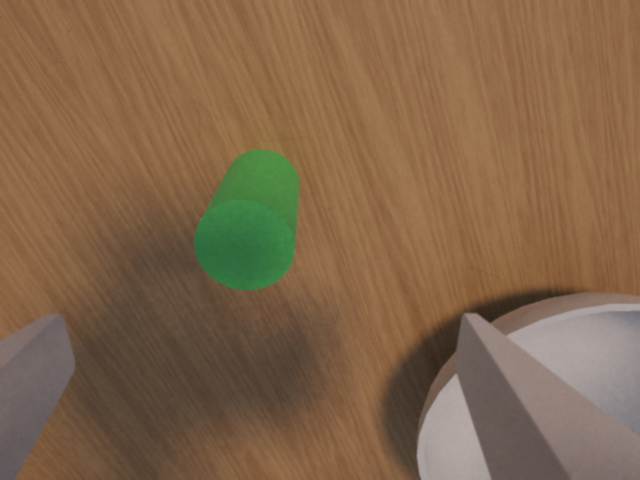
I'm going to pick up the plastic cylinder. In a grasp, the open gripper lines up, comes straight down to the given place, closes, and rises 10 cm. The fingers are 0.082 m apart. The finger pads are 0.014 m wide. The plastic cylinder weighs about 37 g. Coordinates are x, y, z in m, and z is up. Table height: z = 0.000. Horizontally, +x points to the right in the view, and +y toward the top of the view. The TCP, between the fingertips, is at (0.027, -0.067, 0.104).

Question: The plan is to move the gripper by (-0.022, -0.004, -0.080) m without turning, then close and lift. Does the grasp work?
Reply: Yes.

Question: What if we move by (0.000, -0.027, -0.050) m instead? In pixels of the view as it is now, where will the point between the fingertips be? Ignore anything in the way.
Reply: (282, 312)

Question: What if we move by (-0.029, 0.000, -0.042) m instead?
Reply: (178, 251)
